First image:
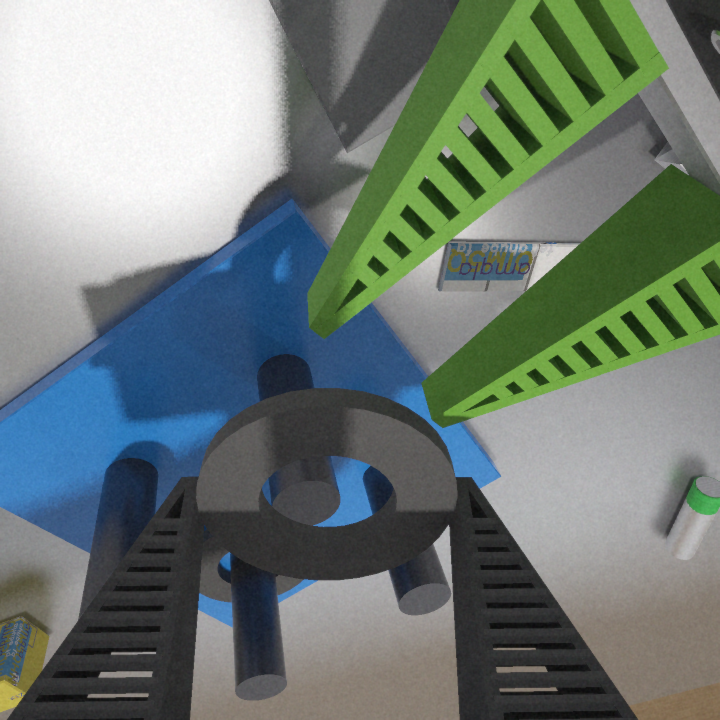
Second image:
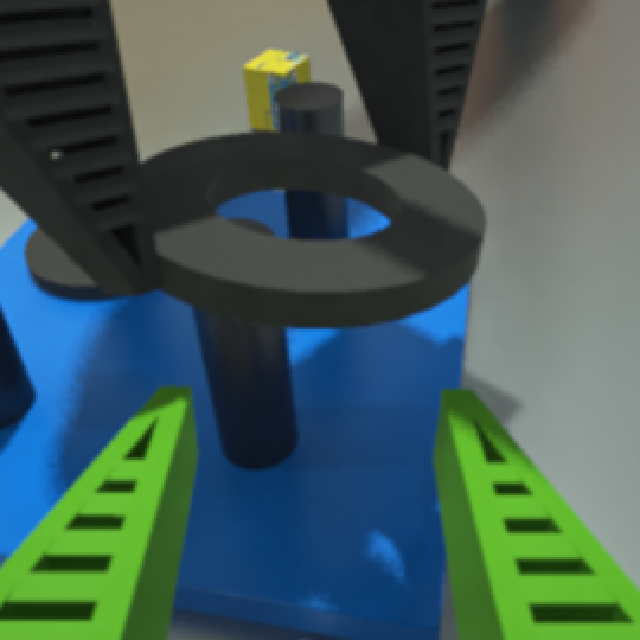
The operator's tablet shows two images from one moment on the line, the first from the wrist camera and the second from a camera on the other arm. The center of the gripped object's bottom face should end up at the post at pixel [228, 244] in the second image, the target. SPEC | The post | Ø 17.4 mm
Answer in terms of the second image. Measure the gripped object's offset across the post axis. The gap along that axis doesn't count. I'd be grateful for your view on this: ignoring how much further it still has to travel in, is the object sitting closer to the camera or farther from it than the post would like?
closer
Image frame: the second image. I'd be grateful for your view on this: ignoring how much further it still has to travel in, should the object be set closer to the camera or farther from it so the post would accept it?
farther
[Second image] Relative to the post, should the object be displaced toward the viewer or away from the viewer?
Away from the viewer
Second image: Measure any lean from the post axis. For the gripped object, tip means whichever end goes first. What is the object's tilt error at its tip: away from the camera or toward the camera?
The tip is off by 6° toward the camera.
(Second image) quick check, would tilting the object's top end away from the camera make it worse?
yes
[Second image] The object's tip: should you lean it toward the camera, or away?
away
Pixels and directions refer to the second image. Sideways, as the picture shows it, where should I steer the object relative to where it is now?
Further left
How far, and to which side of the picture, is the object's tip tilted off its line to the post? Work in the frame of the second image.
8° to the left
